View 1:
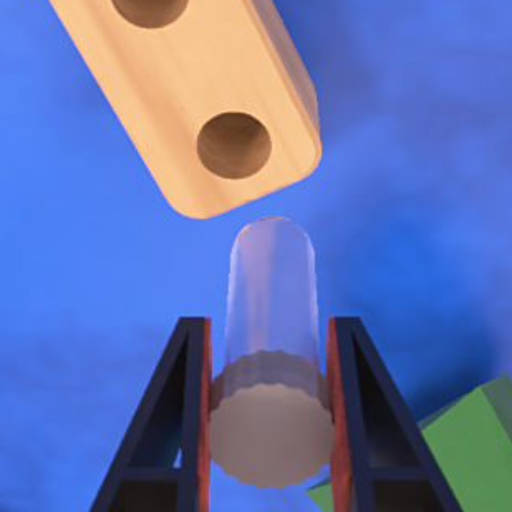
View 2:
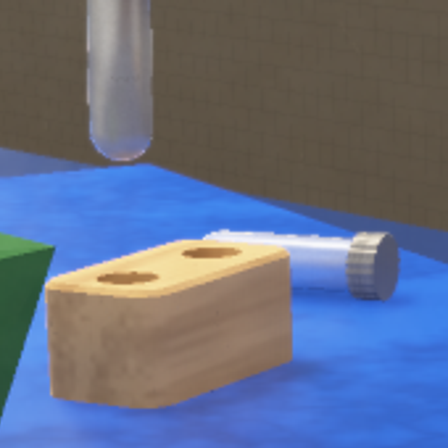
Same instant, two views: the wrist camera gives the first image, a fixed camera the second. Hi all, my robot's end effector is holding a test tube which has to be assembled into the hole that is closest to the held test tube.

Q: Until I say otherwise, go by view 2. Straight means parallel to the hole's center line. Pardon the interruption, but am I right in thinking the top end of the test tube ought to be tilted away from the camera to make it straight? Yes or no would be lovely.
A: No
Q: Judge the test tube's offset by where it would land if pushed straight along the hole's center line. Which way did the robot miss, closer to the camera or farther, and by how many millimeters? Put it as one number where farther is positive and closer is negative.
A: -8 mm
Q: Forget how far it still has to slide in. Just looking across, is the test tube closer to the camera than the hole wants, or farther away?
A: closer
